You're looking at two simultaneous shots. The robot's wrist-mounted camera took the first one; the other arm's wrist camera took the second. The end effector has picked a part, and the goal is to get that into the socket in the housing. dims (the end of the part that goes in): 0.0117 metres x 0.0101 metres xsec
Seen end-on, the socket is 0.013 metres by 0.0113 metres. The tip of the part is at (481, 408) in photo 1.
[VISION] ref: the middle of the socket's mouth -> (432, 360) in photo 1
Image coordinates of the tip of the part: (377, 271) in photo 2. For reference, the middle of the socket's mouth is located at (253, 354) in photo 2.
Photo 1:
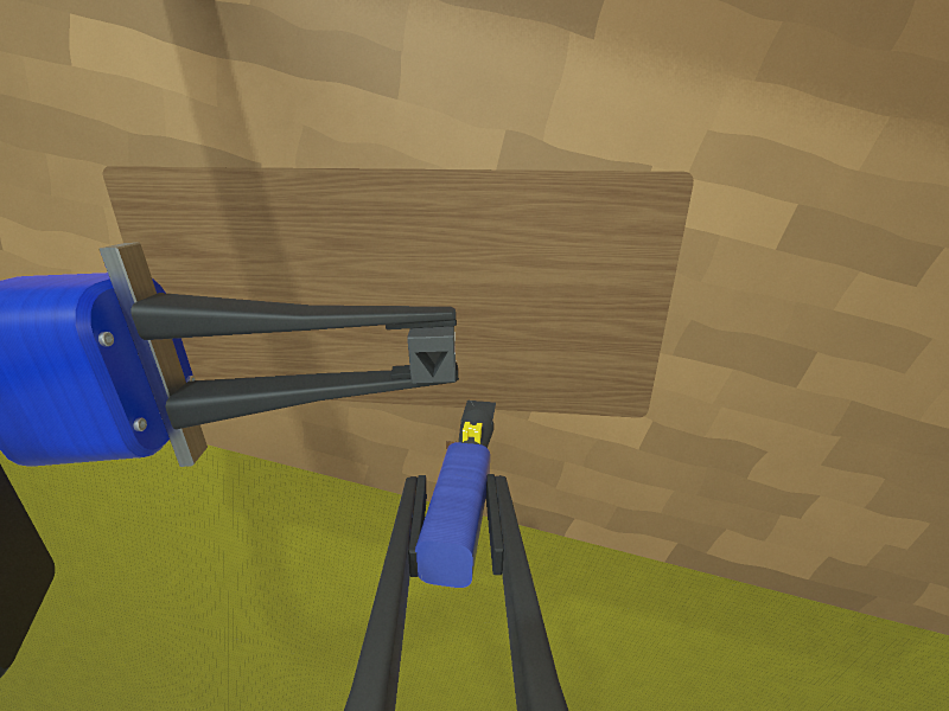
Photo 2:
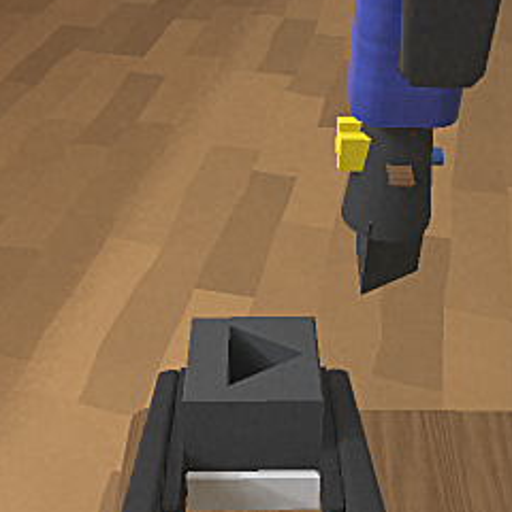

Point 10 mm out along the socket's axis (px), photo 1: (430, 371)
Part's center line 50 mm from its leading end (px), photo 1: (461, 493)
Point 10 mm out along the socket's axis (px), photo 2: (253, 300)
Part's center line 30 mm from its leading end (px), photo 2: (396, 129)
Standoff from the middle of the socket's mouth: 1.1 mm
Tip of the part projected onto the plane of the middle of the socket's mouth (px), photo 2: (377, 276)
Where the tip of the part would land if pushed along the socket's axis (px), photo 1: (481, 406)
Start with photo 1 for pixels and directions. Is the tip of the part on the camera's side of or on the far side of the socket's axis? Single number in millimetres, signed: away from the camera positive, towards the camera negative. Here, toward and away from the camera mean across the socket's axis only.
+20.7
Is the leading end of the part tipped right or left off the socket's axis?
Right
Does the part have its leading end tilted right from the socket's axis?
Yes
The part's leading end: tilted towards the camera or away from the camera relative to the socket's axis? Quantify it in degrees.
0°
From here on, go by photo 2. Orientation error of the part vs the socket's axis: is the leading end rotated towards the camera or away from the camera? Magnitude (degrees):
Away, 10°
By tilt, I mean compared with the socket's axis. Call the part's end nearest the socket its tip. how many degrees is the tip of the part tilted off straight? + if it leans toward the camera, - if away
-10°
